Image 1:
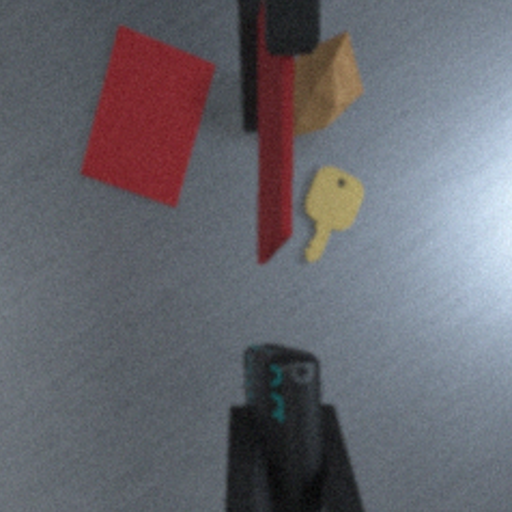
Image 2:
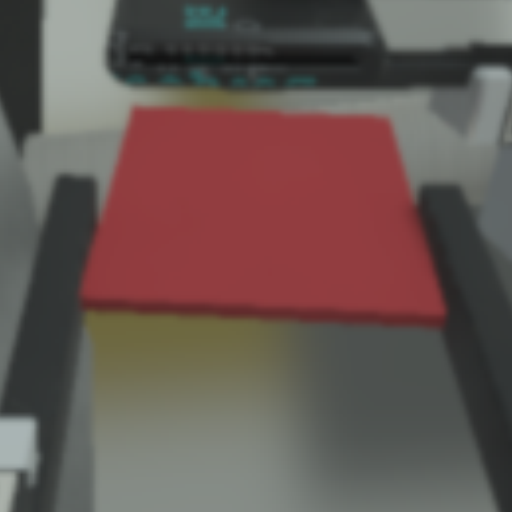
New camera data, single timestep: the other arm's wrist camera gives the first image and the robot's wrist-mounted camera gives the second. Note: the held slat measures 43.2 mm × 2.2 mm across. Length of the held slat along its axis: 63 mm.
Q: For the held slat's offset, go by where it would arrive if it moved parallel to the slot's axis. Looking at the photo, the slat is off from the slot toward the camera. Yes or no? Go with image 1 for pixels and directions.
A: Yes
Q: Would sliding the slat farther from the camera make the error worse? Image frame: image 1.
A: No
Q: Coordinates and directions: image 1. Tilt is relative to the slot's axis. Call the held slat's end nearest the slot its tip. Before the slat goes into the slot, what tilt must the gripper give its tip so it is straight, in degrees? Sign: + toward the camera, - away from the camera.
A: -3°
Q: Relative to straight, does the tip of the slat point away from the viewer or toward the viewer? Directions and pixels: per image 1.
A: toward
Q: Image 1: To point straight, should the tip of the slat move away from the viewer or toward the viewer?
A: away
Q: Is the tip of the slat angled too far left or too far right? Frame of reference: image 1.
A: Too far left
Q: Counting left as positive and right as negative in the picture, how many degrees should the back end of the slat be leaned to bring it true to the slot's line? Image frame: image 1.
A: 2°
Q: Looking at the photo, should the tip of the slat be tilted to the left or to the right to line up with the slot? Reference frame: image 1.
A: To the right.
